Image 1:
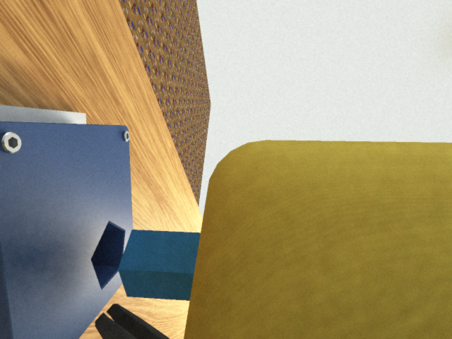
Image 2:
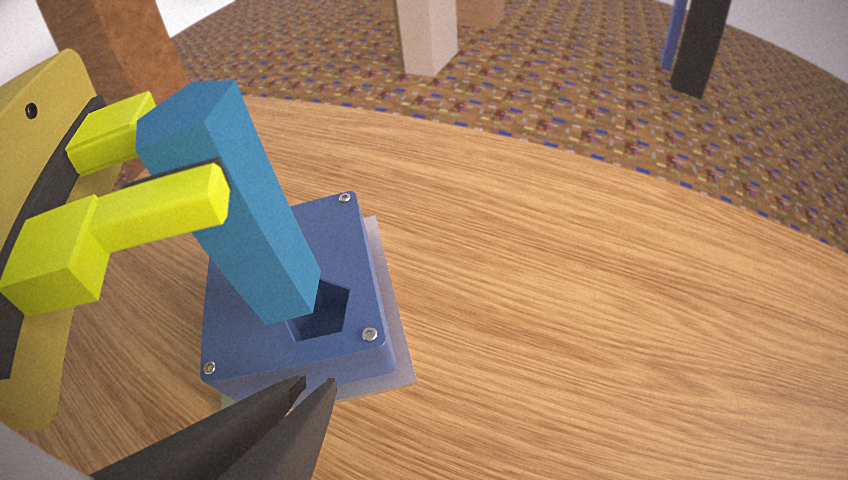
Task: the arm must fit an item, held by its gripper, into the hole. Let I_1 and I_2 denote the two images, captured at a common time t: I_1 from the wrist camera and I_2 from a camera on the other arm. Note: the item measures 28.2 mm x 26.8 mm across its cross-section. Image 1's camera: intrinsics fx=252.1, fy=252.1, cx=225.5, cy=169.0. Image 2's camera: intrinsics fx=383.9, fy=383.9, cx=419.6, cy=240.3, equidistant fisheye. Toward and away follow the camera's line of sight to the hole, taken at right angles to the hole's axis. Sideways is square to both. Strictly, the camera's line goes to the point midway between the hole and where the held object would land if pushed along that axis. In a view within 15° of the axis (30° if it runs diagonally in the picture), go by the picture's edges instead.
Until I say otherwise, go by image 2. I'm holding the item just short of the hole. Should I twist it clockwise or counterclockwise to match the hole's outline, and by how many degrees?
Clockwise, 2 degrees.
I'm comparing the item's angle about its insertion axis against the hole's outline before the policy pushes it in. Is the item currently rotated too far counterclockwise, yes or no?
Yes.
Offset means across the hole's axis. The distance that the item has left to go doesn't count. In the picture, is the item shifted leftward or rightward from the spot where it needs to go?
It's shifted leftward.
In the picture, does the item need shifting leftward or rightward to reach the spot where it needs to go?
It needs shifting rightward.
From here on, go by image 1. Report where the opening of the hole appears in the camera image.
(110, 252)
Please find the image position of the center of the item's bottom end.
(134, 260)
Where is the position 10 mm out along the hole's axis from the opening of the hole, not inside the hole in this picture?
(131, 253)
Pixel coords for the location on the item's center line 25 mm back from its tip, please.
(188, 263)
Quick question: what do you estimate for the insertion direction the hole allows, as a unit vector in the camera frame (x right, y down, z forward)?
[-1.00, -0.03, 0.07]
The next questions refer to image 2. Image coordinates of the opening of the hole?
(314, 307)
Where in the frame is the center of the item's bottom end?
(286, 291)
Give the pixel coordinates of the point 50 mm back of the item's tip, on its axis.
(224, 192)
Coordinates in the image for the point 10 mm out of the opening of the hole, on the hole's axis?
(306, 294)
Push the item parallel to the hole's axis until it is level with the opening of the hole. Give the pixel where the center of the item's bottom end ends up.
(299, 310)
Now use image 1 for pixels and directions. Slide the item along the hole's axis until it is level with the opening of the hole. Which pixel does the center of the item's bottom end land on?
(103, 258)
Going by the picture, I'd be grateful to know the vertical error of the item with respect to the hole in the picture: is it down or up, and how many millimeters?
Down, 2.7 mm
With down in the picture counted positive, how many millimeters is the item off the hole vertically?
2.7 mm
